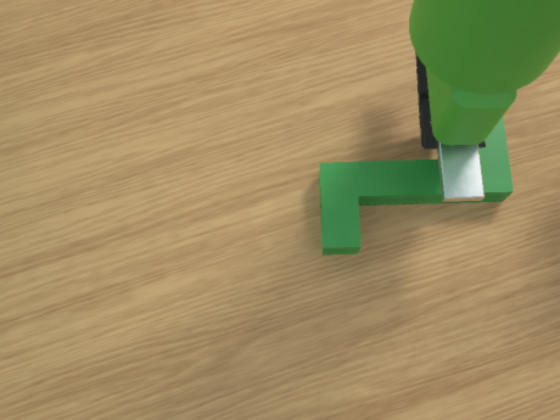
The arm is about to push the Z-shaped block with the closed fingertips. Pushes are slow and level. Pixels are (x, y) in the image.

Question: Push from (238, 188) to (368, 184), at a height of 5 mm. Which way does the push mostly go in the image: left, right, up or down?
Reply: right

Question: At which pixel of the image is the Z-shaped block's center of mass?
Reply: (412, 182)

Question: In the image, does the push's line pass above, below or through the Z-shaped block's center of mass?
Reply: Through it

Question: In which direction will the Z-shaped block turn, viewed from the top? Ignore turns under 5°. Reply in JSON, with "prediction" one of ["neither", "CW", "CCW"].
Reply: {"prediction": "neither"}
